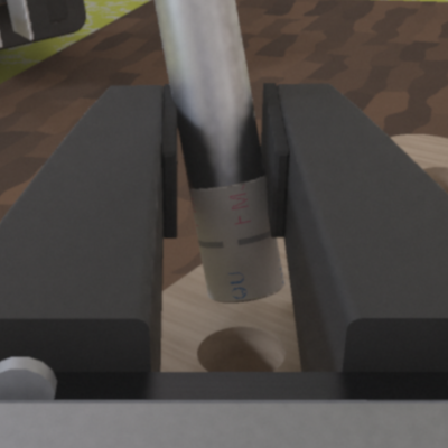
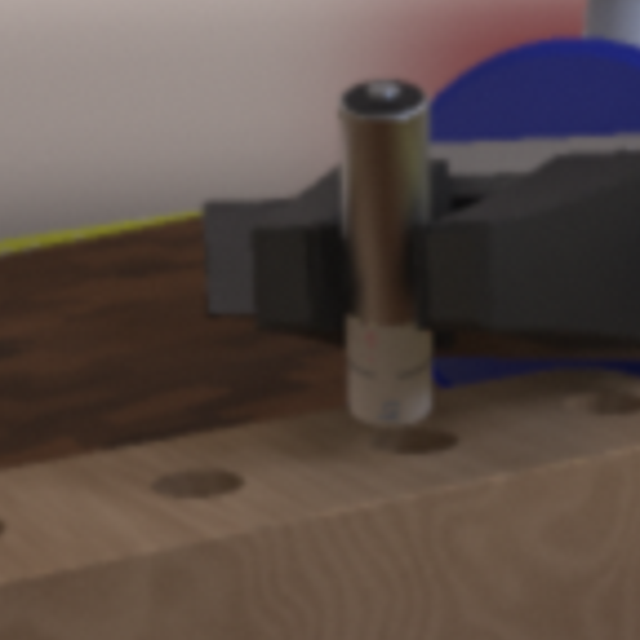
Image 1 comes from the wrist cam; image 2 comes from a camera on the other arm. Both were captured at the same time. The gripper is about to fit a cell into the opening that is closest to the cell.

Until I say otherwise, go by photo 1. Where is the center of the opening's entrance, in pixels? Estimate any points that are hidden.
(241, 352)
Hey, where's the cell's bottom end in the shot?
(246, 292)
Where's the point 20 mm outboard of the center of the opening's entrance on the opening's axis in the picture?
(234, 218)
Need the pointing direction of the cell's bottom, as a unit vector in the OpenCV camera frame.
[0.18, 0.98, 0.06]
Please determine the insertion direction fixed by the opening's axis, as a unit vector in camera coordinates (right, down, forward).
[0.07, 0.93, 0.37]
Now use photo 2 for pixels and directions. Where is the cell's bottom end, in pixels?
(390, 405)
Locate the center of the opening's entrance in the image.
(414, 441)
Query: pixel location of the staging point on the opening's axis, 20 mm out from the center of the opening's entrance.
(409, 293)
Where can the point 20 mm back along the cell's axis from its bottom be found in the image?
(387, 272)
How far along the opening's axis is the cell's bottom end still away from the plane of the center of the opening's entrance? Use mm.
6.2 mm
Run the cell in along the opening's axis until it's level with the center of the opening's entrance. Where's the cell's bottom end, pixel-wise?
(392, 451)
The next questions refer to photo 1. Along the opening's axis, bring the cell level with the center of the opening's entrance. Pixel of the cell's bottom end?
(248, 330)
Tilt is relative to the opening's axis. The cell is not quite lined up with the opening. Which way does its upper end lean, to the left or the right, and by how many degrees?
To the left, 7.4°
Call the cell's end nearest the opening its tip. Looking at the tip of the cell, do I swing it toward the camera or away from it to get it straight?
Away
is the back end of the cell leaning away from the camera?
yes
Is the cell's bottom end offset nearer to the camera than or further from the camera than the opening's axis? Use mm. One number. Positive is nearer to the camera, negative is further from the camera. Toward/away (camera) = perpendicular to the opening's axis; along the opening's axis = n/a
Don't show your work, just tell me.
-4.9
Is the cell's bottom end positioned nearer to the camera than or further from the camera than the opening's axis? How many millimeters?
Further, 4.9 mm
